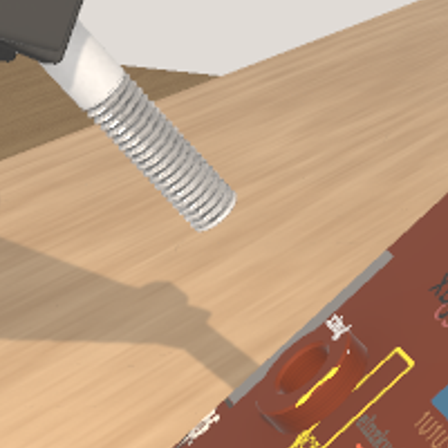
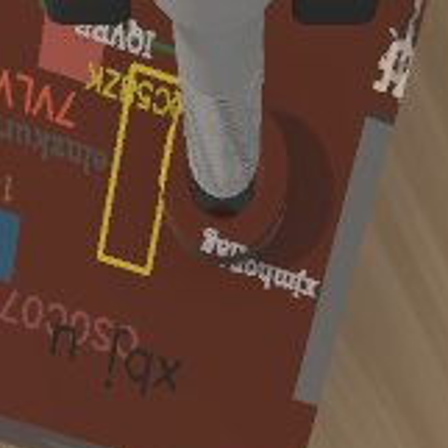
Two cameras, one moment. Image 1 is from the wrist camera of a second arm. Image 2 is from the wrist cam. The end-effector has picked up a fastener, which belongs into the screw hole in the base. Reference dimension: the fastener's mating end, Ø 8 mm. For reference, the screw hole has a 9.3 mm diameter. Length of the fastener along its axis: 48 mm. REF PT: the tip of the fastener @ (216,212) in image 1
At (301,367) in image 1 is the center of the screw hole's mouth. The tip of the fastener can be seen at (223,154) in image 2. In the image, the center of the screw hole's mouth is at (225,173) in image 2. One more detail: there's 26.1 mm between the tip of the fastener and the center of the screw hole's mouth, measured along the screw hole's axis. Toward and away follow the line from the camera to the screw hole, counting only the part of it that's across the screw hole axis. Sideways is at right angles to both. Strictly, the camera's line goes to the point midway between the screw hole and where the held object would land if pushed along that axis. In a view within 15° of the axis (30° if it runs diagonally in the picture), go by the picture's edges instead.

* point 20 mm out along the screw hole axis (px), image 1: (212,274)
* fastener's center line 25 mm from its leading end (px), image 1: (98,85)
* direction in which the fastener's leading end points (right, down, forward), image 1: [0.57, 0.65, 0.49]
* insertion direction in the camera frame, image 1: [0.59, 0.66, 0.46]
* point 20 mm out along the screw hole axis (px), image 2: (230,104)
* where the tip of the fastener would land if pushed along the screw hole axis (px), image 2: (219,233)
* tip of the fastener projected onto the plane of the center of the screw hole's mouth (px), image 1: (332,335)

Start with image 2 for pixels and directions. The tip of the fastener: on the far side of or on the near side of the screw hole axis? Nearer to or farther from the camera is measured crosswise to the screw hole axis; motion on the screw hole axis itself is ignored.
near side

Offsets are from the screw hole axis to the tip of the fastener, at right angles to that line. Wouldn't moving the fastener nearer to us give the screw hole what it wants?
No

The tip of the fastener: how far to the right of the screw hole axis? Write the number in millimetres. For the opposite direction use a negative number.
-0.3
